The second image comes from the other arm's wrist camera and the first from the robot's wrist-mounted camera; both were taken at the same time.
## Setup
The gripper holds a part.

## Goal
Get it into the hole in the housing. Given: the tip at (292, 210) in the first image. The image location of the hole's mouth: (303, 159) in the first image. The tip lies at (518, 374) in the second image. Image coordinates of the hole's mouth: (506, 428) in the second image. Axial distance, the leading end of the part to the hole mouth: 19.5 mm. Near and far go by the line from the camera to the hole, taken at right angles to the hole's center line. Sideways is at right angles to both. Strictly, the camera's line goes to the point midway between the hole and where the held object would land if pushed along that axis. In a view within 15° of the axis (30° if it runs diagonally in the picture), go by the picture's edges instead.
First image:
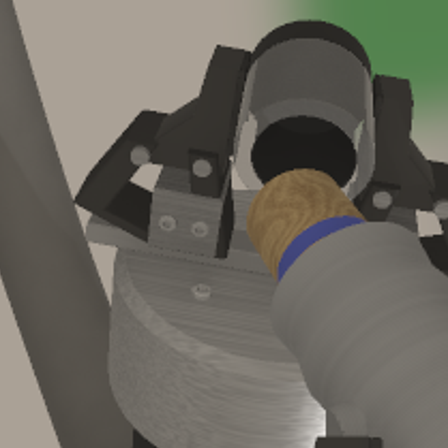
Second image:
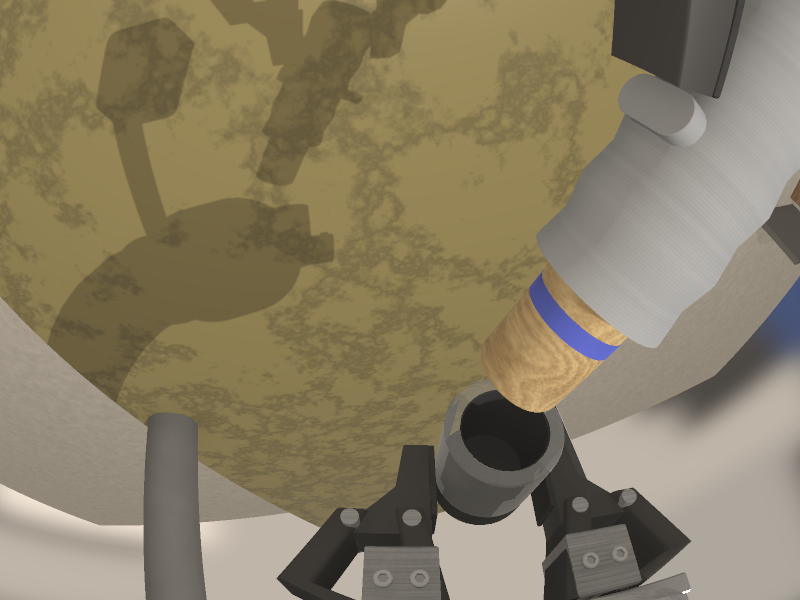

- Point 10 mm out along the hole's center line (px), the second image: (516, 407)
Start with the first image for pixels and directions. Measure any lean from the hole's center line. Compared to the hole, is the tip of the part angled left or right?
Left.
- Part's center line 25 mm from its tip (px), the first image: (350, 292)
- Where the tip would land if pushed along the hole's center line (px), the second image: (498, 421)
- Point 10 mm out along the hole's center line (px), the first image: (301, 189)
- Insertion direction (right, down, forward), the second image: [-0.03, 0.72, 0.70]
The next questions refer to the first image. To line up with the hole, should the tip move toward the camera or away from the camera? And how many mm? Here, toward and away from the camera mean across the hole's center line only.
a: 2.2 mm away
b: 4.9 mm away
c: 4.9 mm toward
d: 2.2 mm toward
a
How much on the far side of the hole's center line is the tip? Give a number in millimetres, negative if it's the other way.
-2.2
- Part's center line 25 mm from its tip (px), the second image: (601, 284)
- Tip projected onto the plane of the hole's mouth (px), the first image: (297, 150)
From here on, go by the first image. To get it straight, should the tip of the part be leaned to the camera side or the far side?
Lean it 4° to the camera side.
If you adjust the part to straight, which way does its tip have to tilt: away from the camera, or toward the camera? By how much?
Toward the camera, 4 degrees
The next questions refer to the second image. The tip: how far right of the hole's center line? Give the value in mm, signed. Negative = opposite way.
-2.5
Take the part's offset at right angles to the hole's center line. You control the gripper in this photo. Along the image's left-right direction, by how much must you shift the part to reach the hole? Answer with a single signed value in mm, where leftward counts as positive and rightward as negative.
-2.5 mm
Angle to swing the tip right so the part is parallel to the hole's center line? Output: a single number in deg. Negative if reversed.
18
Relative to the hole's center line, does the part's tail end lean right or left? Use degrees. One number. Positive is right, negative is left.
18
